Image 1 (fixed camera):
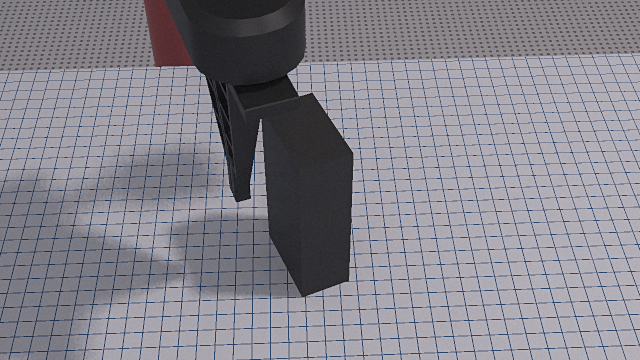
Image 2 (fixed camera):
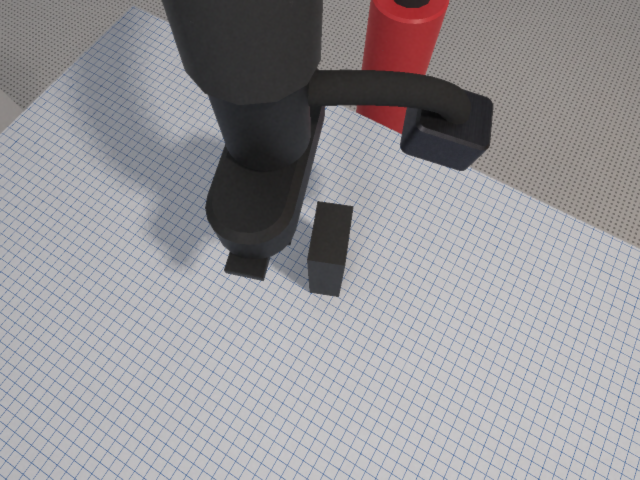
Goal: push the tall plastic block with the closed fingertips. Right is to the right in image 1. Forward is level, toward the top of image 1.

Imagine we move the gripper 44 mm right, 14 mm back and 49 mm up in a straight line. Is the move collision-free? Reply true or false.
false
